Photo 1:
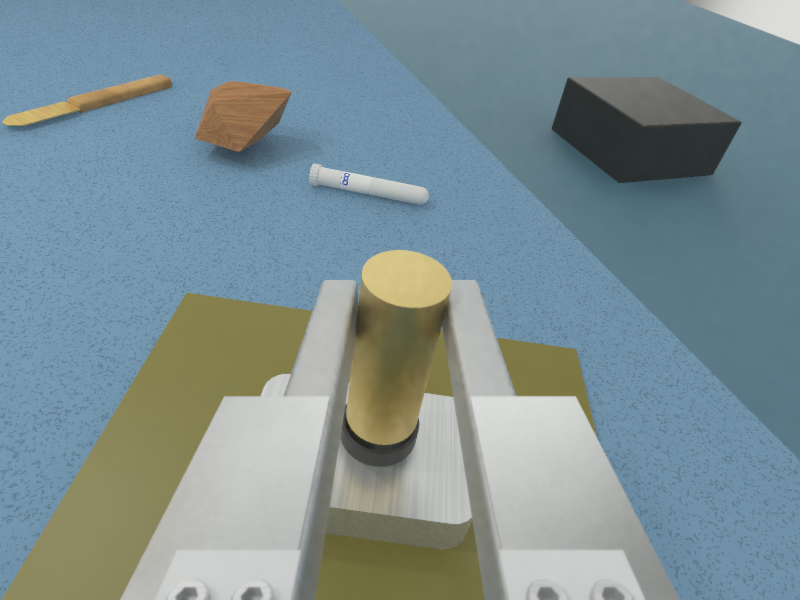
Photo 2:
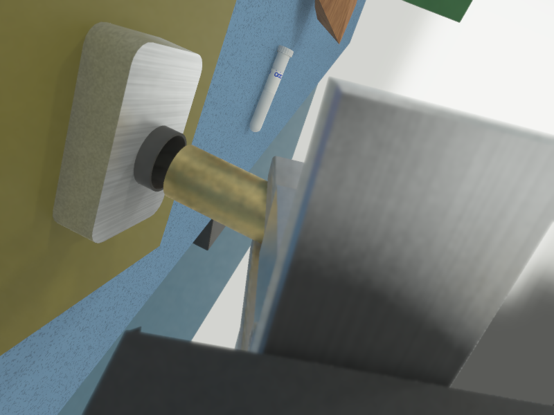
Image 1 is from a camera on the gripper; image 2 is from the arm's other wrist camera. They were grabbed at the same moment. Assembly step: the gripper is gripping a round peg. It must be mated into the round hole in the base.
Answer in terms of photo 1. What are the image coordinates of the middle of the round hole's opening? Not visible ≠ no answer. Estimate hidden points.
(380, 420)
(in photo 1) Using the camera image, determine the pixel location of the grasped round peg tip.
(382, 414)
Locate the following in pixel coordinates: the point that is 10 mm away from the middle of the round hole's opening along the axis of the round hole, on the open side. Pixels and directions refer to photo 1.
(383, 403)
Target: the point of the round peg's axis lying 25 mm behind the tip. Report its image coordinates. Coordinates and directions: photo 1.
(390, 367)
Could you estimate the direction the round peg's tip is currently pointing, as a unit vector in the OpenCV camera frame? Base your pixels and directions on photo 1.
[-0.13, 0.75, 0.65]
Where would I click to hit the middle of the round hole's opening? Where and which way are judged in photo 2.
(169, 162)
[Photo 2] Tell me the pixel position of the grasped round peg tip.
(180, 170)
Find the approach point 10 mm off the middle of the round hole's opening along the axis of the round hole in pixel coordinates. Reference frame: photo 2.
(188, 171)
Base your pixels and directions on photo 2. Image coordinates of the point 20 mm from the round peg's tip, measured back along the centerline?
(219, 190)
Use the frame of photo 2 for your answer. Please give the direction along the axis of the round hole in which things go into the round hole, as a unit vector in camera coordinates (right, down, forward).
[-0.90, -0.43, 0.11]
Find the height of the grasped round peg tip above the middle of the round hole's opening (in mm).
7.4
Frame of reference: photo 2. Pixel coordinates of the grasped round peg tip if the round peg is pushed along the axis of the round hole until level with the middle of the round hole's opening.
(165, 164)
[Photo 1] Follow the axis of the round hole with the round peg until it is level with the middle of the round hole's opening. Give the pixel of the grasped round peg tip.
(380, 426)
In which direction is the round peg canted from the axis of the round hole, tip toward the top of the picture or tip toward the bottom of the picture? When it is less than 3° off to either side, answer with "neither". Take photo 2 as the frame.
neither
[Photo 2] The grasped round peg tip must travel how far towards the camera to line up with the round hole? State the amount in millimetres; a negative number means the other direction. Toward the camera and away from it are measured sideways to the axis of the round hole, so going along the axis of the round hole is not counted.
-2.6
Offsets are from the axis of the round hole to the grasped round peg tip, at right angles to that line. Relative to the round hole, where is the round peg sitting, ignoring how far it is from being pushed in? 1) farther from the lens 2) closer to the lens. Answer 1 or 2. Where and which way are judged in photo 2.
2
